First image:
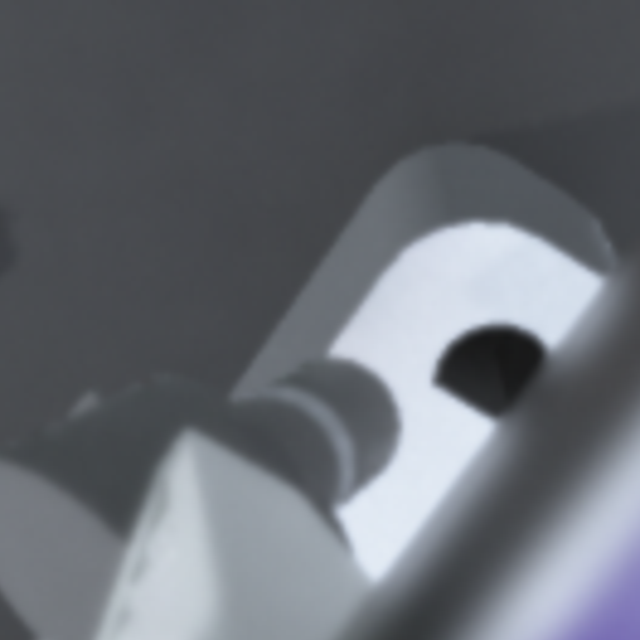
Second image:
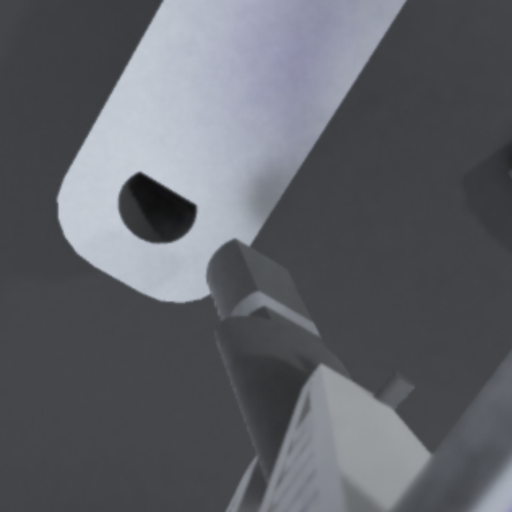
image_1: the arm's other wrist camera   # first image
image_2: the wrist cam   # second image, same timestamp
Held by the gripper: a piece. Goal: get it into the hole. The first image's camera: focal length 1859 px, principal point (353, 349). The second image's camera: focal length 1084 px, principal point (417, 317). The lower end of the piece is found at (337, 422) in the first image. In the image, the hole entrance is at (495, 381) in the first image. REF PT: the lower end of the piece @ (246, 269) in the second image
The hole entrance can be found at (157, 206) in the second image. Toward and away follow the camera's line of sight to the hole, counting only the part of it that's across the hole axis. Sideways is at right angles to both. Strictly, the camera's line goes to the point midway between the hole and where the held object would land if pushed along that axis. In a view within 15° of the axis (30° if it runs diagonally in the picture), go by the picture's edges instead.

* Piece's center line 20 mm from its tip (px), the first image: (229, 498)
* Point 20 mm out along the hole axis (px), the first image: (527, 510)
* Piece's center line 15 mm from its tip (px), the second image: (280, 348)
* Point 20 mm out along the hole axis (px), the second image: (119, 265)
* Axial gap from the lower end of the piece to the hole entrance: 13.3 mm
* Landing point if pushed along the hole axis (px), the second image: (259, 230)
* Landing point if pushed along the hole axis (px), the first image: (334, 344)

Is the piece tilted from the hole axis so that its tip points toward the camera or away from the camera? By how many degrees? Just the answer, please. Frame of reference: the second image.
Toward, 2 degrees

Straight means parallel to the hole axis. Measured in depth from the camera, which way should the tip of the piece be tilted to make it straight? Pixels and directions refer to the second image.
Away from the camera

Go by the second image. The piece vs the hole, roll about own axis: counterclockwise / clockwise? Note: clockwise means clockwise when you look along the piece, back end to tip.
Clockwise

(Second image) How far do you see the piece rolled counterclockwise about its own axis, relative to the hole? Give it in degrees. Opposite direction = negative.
-8

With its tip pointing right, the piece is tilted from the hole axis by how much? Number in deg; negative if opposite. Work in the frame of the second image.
-22

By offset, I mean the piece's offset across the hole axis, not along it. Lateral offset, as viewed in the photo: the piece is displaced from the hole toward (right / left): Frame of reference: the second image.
Right

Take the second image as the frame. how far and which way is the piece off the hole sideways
11.6 mm right

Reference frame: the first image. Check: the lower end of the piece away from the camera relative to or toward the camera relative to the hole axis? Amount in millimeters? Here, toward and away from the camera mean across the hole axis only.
Toward, 4.7 mm

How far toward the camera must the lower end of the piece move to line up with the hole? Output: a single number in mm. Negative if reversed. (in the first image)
-4.7
